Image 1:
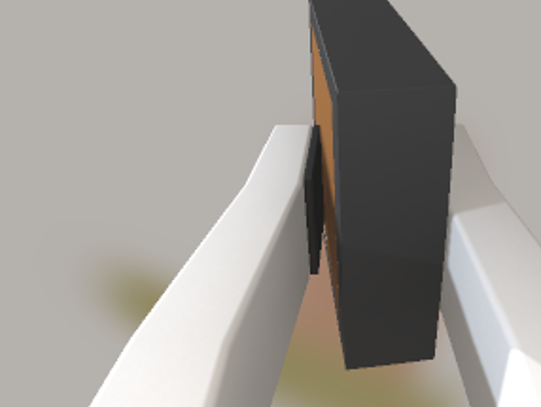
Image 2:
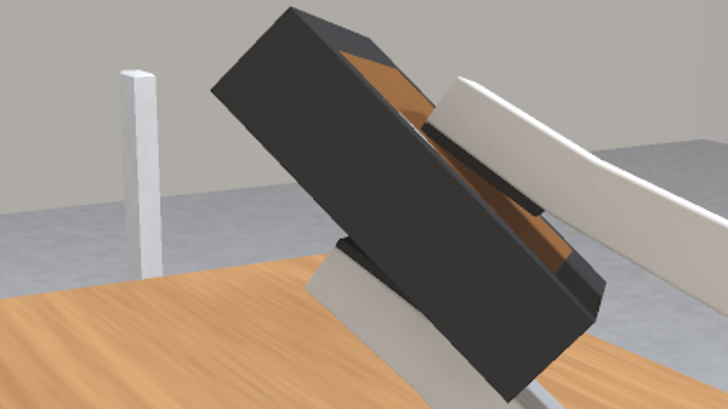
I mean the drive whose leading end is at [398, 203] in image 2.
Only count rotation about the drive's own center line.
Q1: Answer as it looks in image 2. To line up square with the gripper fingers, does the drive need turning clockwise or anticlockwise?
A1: anticlockwise
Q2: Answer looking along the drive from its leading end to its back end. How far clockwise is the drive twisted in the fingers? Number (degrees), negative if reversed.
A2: 9
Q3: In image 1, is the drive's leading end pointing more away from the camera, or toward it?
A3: away
